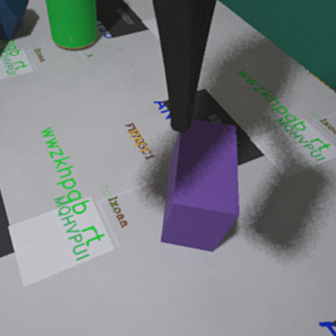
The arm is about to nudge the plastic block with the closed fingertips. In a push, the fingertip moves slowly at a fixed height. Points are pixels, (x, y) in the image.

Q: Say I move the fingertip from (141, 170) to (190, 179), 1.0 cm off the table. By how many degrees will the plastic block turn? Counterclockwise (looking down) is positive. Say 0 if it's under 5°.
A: -25
